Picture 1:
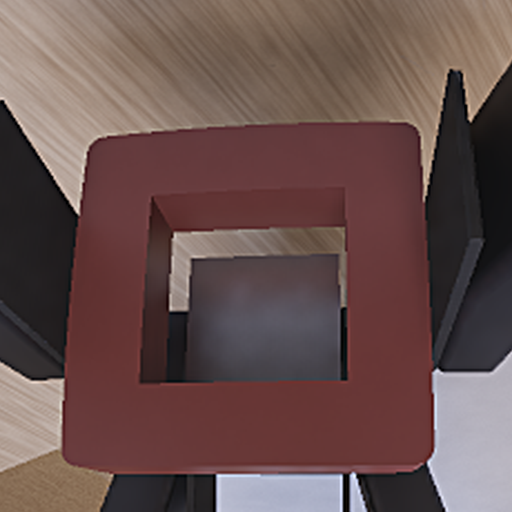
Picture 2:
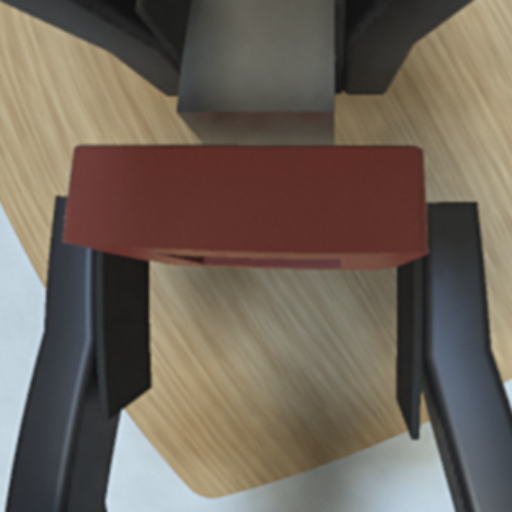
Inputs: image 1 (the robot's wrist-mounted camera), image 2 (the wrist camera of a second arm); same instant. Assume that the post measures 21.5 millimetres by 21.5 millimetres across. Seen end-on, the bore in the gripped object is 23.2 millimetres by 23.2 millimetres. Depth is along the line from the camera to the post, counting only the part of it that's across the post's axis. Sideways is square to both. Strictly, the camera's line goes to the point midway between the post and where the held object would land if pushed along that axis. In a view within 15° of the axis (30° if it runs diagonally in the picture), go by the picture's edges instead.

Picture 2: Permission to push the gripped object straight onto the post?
Yes. It's lined up and straight, so guide it straight on.
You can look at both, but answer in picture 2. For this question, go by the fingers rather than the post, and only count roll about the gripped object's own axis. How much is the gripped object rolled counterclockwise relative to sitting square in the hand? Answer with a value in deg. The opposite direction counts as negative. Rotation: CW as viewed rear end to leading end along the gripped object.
0
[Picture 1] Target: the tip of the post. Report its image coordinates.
(262, 327)
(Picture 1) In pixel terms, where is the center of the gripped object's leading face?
(256, 311)
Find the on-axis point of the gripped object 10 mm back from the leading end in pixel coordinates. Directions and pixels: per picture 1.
(245, 285)
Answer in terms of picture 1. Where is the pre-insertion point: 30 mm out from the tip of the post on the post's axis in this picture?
(227, 244)
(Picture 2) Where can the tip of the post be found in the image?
(264, 136)
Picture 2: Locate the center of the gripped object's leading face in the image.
(262, 185)
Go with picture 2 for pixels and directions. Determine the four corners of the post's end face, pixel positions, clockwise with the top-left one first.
(175, 112), (334, 111), (335, 155), (213, 155)
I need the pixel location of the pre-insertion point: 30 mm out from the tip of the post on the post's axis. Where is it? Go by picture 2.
(258, 337)
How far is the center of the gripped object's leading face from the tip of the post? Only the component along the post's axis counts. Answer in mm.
7.6 mm
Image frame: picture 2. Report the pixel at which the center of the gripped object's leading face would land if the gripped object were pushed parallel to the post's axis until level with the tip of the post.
(264, 136)
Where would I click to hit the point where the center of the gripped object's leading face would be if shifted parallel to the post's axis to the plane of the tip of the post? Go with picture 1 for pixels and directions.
(262, 327)
